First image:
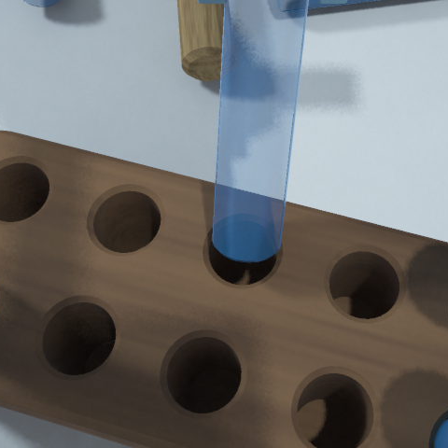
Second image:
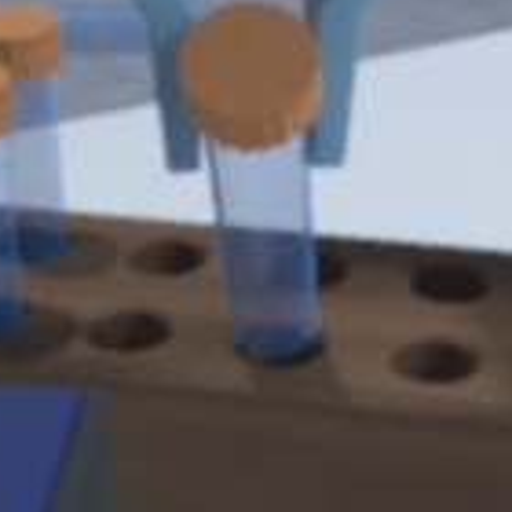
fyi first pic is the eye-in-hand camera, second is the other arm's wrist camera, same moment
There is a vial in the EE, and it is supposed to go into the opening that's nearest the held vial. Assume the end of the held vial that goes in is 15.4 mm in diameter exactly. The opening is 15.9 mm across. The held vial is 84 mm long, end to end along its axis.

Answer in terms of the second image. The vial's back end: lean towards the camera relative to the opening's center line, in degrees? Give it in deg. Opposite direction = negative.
34.0
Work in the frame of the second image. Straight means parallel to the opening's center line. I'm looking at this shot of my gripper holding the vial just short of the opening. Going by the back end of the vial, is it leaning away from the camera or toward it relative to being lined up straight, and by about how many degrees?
Toward the camera, 34.0°
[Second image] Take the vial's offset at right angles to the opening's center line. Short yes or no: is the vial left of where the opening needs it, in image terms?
Yes
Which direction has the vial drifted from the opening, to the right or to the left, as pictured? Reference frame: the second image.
It has drifted to the left.
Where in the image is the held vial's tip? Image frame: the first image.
(246, 243)
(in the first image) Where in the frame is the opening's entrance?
(242, 250)
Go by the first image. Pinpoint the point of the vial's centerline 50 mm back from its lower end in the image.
(264, 24)
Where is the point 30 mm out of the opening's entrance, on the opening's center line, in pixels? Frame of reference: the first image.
(236, 193)
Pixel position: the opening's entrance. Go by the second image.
(279, 341)
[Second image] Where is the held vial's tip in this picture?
(273, 322)
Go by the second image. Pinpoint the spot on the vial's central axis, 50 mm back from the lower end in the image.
(260, 184)
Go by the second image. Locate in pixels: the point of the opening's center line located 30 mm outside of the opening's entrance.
(279, 193)
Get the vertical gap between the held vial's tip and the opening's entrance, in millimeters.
4.0 mm
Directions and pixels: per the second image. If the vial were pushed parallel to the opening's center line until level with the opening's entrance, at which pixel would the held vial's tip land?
(273, 341)
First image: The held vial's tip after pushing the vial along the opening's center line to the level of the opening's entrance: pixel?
(247, 250)
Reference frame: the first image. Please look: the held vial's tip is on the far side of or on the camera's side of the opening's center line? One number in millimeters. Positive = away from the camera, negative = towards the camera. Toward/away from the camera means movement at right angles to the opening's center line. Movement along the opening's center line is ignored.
-0.1
